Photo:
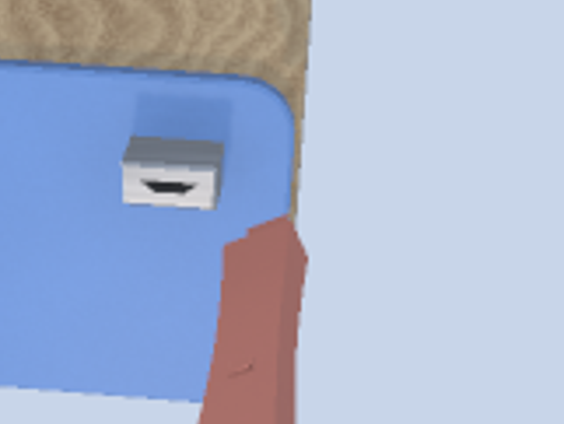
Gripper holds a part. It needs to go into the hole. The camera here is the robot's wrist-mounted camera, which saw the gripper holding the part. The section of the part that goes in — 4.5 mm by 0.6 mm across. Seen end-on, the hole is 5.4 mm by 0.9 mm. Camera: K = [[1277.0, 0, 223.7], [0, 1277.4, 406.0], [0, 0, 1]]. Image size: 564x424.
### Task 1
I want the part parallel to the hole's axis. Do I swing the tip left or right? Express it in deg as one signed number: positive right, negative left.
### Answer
1
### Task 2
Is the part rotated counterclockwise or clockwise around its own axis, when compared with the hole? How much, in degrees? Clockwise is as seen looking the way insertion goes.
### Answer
Counterclockwise, 26 degrees
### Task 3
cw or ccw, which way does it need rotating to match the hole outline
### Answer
cw
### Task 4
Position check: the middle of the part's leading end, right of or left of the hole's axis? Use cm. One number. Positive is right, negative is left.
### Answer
1.07
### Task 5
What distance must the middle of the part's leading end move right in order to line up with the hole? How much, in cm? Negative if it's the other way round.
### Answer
-1.07
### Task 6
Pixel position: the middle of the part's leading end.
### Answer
(268, 223)
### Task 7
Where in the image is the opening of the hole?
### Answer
(168, 187)
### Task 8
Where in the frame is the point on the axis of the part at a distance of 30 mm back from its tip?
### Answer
(250, 393)
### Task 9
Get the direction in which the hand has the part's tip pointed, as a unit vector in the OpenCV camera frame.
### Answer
[0.08, -0.58, 0.81]
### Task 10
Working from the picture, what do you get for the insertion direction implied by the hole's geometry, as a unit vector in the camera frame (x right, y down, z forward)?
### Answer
[0.10, -0.58, 0.81]
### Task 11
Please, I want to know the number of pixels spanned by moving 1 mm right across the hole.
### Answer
9.6
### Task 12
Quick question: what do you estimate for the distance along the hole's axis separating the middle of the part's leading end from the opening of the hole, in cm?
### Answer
0.56 cm
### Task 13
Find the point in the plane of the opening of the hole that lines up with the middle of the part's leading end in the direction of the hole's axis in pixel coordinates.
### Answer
(272, 198)
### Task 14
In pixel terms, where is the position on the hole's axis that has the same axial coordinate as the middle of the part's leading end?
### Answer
(161, 212)
